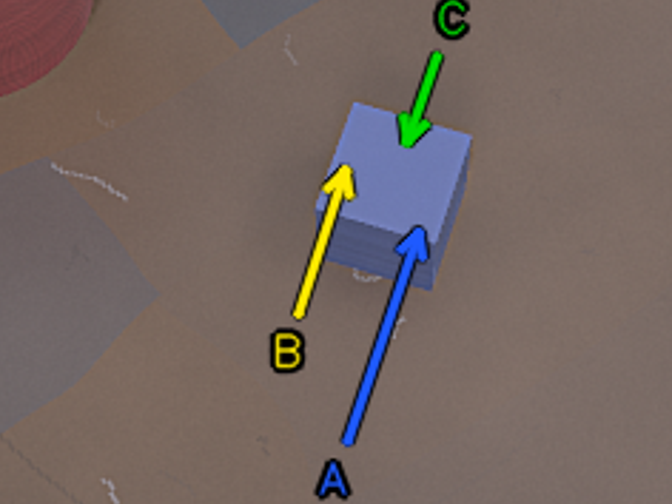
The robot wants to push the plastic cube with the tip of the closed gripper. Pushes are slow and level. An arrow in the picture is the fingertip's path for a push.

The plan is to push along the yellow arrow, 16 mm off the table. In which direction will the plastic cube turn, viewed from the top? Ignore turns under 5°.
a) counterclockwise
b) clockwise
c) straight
b
